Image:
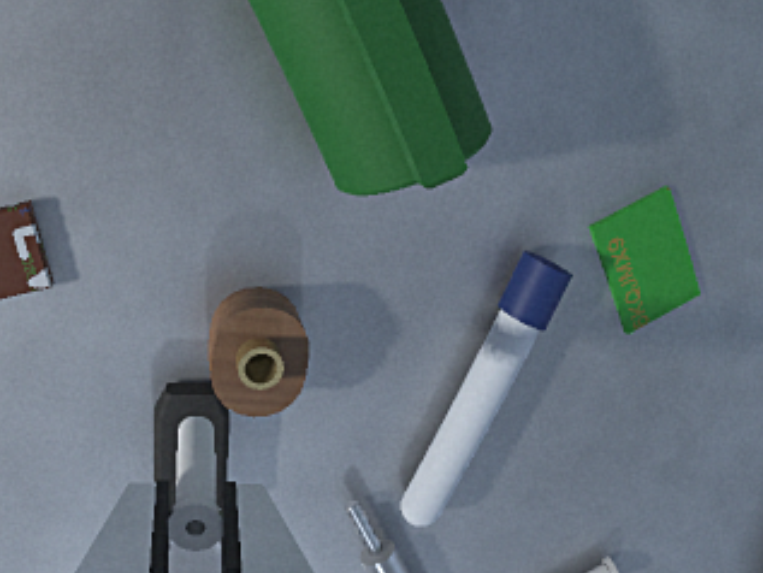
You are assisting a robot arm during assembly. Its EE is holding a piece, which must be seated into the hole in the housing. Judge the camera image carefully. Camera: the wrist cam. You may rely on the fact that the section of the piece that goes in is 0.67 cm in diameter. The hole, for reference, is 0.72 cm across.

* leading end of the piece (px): (196, 431)
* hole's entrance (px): (260, 368)
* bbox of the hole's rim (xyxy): [244, 353, 277, 383]
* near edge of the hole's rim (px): (258, 354)
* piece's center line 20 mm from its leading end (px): (195, 489)
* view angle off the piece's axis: 29 deg
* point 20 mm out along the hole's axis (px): (271, 410)
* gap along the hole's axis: 28 mm
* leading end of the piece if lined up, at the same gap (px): (276, 430)
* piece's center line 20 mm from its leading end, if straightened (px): (200, 487)
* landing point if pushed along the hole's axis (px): (190, 369)

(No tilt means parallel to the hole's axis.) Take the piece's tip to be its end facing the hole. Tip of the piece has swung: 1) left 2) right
2

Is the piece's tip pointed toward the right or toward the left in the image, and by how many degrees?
Toward the right, 3°

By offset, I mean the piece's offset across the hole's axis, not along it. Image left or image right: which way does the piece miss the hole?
Image left
